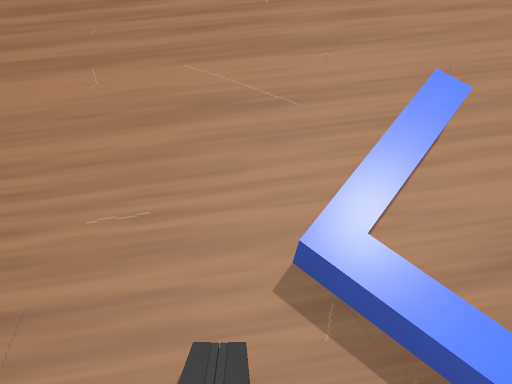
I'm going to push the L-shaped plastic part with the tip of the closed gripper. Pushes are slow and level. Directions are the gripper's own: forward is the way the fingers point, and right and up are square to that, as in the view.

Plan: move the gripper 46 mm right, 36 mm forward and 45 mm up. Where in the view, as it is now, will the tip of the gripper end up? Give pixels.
(343, 207)

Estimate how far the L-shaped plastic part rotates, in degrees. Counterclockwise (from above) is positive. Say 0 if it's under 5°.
-25

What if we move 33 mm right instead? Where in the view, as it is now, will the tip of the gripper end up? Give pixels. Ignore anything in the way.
(319, 368)

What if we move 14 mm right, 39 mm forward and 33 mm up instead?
(261, 234)
